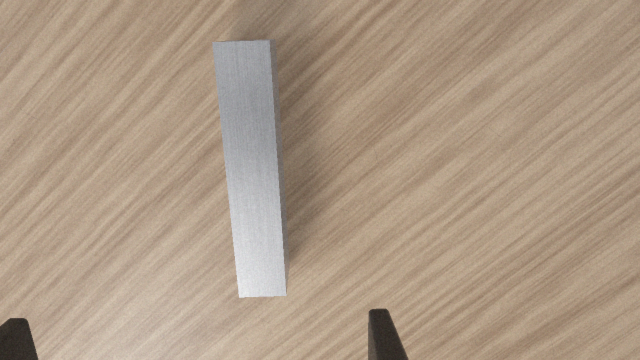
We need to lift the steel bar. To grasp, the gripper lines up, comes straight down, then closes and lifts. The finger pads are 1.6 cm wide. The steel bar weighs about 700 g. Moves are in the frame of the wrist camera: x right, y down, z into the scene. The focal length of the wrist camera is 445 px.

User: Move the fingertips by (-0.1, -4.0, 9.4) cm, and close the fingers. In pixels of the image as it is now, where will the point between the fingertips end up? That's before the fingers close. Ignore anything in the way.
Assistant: (254, 180)

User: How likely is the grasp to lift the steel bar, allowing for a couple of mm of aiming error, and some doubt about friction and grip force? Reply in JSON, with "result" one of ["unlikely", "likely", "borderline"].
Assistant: {"result": "borderline"}

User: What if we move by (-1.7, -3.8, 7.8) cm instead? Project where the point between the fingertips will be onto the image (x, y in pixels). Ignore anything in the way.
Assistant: (211, 184)

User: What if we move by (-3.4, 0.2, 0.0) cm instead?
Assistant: (67, 346)

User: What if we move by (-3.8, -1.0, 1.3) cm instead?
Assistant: (76, 286)

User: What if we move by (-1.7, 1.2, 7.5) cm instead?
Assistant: (208, 305)

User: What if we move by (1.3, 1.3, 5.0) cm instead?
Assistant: (274, 325)

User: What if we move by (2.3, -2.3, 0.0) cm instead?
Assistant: (294, 250)

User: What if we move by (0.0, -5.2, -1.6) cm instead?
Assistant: (182, 125)

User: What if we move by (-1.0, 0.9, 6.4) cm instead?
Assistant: (218, 303)
